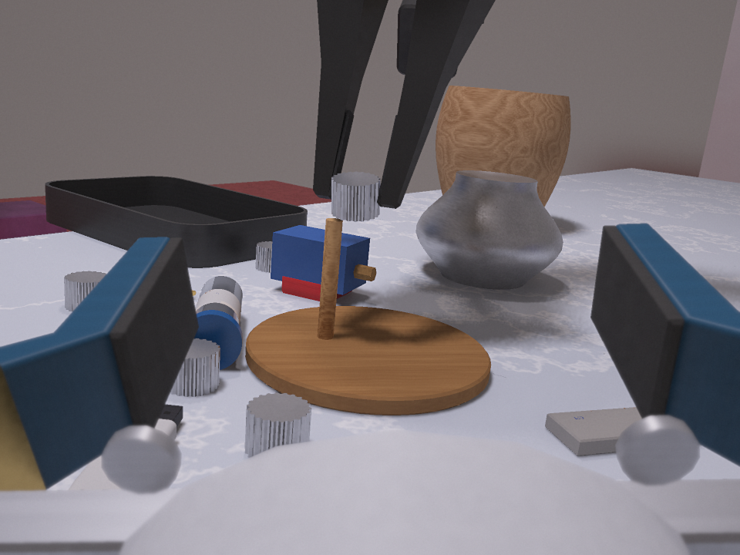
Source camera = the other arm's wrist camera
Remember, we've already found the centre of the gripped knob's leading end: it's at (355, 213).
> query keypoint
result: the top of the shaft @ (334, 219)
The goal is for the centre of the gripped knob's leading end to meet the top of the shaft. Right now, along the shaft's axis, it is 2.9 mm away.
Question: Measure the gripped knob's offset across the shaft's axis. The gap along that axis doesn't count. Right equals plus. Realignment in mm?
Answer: -8 mm
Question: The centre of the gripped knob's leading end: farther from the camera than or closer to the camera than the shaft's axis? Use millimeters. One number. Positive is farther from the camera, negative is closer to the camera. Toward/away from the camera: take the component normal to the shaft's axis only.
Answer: 3
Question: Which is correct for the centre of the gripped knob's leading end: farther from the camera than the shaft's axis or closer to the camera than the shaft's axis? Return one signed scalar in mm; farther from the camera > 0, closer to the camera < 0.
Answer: 3
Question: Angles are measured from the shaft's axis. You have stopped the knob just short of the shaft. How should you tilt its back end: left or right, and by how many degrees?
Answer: Right, 4°
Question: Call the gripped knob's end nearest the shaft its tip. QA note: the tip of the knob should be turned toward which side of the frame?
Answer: Left
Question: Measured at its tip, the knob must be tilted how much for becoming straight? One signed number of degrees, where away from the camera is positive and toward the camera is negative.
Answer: -10°
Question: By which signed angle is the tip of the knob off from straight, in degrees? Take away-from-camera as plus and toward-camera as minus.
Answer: +10°
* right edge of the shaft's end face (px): (342, 220)
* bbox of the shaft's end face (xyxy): [325, 218, 342, 221]
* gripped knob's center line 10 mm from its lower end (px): (355, 189)
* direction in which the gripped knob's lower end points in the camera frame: [-0.03, 0.90, 0.43]
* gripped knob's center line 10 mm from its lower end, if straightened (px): (357, 188)
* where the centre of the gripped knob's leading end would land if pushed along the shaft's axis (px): (354, 220)
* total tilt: 11°
